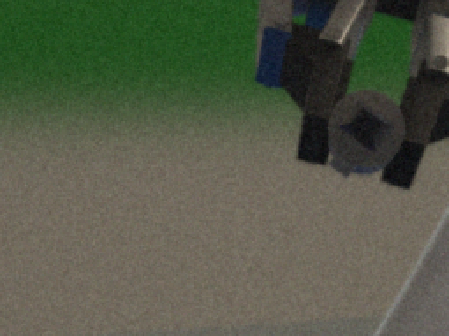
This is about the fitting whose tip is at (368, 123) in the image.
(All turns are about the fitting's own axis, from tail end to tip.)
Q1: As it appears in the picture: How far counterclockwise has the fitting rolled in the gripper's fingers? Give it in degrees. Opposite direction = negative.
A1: -20.8
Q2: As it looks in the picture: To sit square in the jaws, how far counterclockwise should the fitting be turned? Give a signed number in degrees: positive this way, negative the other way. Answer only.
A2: 20.8
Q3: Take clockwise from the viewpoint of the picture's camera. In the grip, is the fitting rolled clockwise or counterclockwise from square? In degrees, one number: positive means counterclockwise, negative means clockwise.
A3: -20.8
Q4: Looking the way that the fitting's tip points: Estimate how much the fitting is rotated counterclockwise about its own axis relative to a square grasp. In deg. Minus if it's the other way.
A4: 20.8
